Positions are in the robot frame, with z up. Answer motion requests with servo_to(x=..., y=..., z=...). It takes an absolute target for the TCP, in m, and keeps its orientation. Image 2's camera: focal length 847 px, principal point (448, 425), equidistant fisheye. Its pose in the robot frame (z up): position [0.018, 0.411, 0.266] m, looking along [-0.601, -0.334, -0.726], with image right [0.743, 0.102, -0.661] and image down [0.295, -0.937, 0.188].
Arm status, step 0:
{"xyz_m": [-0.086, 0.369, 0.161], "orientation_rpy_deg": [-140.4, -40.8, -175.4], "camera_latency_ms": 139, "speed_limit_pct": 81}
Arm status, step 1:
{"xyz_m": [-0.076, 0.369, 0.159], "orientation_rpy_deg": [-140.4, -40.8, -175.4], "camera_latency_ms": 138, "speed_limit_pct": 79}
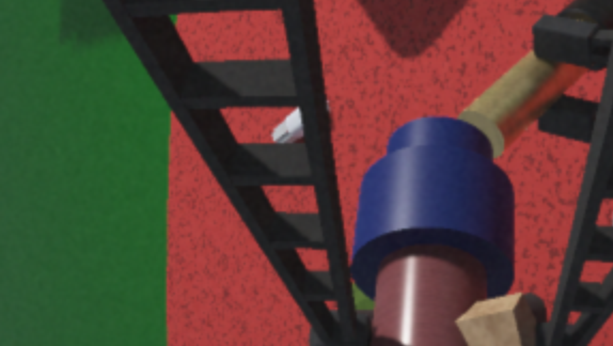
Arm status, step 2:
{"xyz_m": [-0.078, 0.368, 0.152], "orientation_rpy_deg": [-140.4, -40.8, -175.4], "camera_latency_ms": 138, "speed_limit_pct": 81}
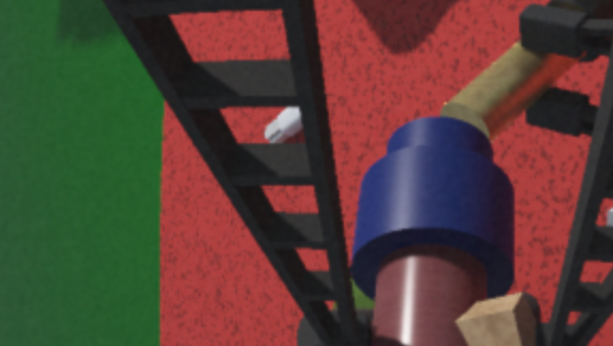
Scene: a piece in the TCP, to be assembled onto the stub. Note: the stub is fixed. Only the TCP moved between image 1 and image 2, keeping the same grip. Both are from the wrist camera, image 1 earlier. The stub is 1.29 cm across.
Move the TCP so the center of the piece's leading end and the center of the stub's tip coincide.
servo_to(x=-0.081, y=0.374, z=0.142)
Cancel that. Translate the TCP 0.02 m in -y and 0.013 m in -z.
servo_to(x=-0.078, y=0.348, z=0.139)
